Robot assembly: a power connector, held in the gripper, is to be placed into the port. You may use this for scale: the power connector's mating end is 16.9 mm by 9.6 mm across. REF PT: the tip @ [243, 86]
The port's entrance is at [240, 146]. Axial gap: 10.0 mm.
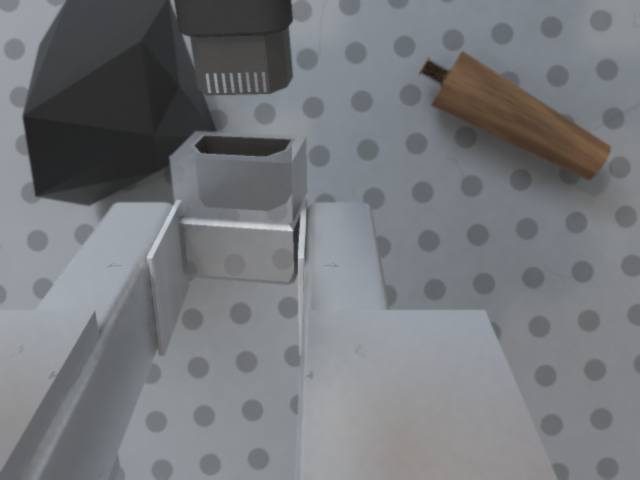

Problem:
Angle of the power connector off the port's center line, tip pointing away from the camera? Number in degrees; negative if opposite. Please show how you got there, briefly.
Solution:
Tip at [243, 86]
10 mm back along its center line: [237, 31]
If it were straight, that would be at [240, 31]
The difference has a component of 0.3 px towards the camera
At about 1.02 px/mm, that's 0.3 / 1.02 = 0.3 mm
Its rear end leans asin(0.3 / 10) = 2° that way, so its tip points away from the camera
Answer: +2
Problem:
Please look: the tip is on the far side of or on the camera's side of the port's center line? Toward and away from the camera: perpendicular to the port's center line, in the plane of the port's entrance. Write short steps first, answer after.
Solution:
Tip at [243, 86], port at [240, 146]
Gap along the axis ≈ 10.0 mm
Pushed straight in, it lands at [246, 138]
Its miss has a component of 7.0 px away from the camera
Scale that way ≈ 1.73 px/mm
Offset = 7.0 / 1.73 = 4.0 mm
Answer: far side
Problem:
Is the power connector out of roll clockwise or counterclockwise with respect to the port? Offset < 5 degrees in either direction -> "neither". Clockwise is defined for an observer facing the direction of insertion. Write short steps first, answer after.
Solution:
Across its tip, its midline runs from [199, 88] to [288, 85]
Matched to the port, that would run from [200, 87] to [288, 86]
So it's rolled about 2° counterclockwise
Answer: neither
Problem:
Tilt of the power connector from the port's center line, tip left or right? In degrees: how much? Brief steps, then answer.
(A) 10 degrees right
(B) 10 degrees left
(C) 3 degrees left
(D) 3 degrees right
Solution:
Tip at [243, 86]
10 mm back along its center line: [237, 31]
If it were straight, that would be at [240, 31]
The difference has a component of 3.4 px left
At about 5.67 px/mm, that's 3.4 / 5.67 = 0.6 mm
Its rear end leans asin(0.6 / 10) = 3° that way, so its tip points right
Answer: D
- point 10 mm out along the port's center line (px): [237, 92]
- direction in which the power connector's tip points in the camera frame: [0.06, 0.87, 0.49]
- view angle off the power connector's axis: 74 degrees
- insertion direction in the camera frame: [0.01, 0.89, 0.45]
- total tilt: 4 degrees
